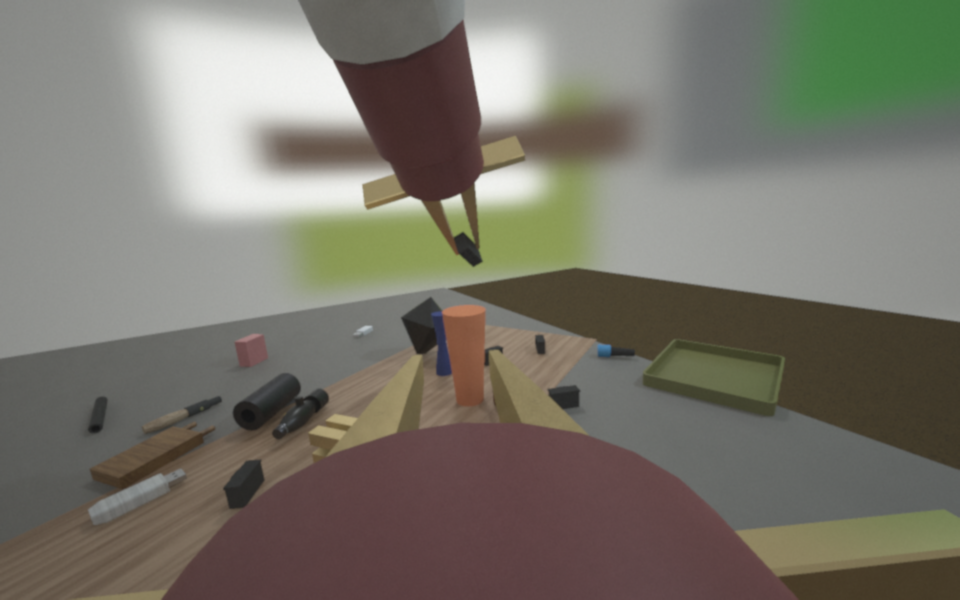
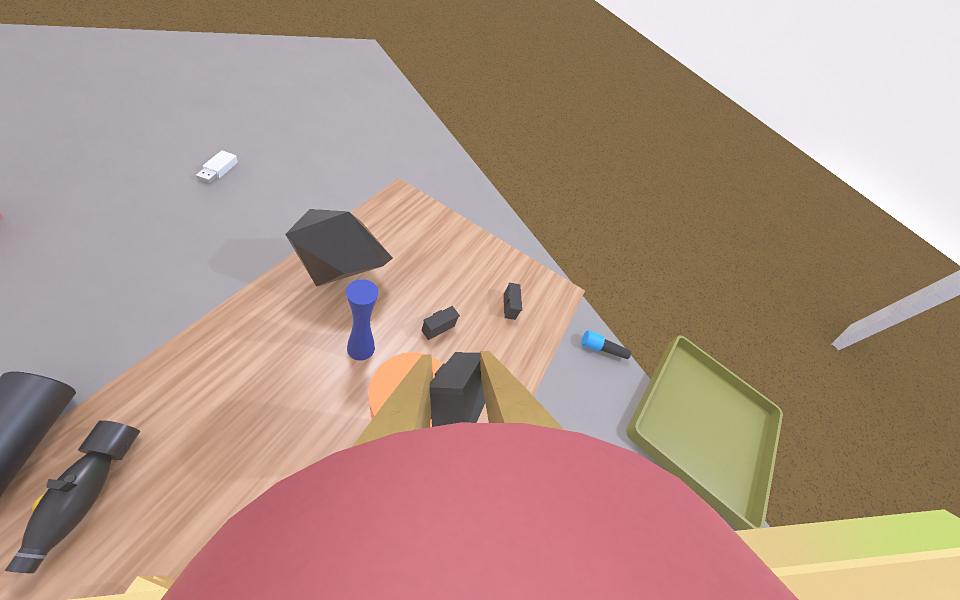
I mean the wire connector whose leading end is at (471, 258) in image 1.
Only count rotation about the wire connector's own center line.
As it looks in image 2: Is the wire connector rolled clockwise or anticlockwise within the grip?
clockwise
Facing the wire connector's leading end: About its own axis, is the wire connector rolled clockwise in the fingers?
no
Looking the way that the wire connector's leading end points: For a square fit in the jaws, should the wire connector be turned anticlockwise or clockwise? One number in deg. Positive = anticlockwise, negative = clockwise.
+18
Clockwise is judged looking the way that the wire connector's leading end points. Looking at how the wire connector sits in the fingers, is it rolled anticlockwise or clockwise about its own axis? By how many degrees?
18 degrees clockwise
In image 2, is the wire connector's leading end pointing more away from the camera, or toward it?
away
